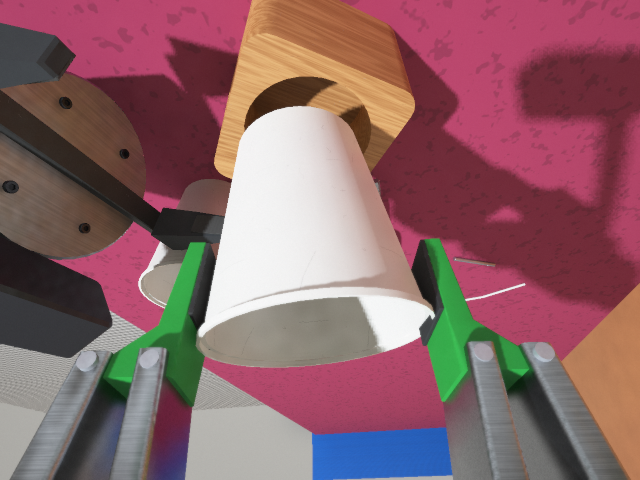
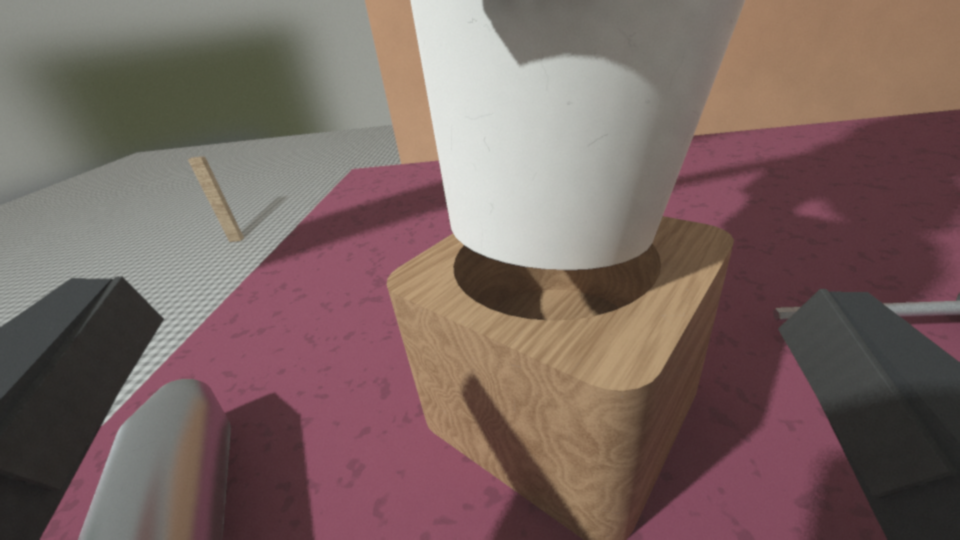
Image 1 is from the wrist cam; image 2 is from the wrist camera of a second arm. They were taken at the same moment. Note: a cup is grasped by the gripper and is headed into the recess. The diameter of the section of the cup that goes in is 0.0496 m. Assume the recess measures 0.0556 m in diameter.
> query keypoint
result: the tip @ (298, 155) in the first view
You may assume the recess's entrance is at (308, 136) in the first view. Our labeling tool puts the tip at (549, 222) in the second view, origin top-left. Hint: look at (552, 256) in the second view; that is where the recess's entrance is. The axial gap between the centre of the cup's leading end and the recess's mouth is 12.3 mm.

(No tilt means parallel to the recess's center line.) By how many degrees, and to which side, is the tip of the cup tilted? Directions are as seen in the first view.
5.3° to the left

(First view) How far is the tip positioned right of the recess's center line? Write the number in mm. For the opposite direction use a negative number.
-4.0

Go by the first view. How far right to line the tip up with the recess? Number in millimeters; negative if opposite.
4.0

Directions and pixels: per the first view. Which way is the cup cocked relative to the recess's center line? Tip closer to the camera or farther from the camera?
Closer

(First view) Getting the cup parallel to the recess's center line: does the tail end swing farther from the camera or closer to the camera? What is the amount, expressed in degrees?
Closer, 5.0°

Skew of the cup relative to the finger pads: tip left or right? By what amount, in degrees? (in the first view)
Left, 5.0°
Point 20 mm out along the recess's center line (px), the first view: (308, 167)
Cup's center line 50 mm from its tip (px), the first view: (309, 260)
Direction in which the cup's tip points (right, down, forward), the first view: [-0.11, -0.86, 0.51]
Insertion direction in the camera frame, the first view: [-0.02, -0.81, 0.59]
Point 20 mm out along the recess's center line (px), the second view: (550, 187)
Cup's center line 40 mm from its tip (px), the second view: (564, 41)
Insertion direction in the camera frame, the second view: [0.11, 0.84, 0.53]
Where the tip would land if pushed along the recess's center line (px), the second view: (550, 263)
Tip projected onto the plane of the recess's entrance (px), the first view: (298, 136)

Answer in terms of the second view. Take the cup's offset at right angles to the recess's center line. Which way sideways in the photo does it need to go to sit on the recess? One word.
right

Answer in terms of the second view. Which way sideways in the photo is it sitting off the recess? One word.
left
